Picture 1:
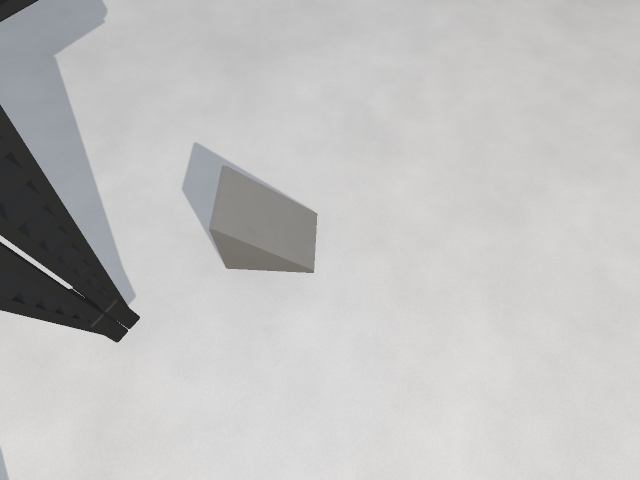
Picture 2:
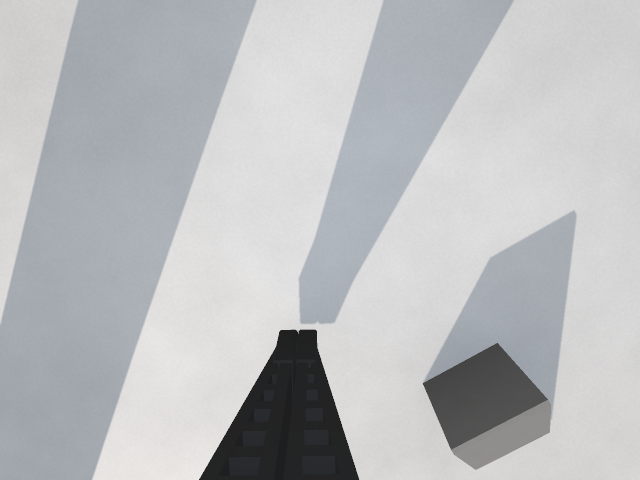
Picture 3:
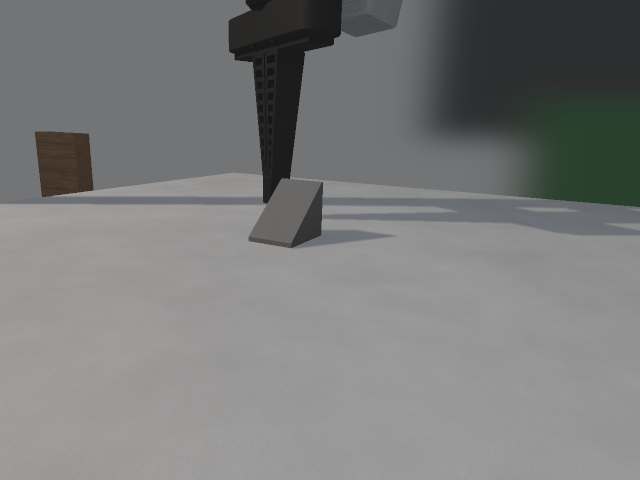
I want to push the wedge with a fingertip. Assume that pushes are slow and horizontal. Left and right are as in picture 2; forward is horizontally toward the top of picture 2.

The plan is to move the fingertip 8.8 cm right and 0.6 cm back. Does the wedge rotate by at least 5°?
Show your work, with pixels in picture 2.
The push goes from [298, 353] to [552, 369].
In picture 2, it goes mostly right.
The center of mass is at [490, 414].
The push's line passes above the center of mass.
Pushing right, above the center of mass, turns it clockwise.
Answer: Yes.

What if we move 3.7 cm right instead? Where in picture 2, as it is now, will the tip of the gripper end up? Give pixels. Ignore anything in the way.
[406, 353]

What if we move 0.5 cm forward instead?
[298, 339]

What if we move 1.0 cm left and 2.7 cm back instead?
[272, 424]
